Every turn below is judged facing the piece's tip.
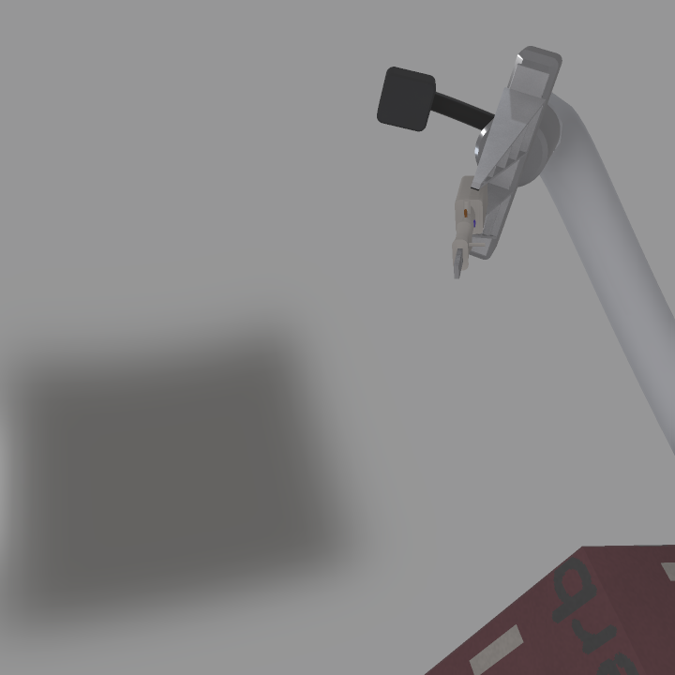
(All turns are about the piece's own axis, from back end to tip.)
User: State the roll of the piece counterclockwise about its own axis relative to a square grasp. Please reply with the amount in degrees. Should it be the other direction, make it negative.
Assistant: 18
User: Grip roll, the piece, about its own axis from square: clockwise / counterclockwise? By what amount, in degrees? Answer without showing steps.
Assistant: Counterclockwise, 18°
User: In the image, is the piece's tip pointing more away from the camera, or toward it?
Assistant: Toward
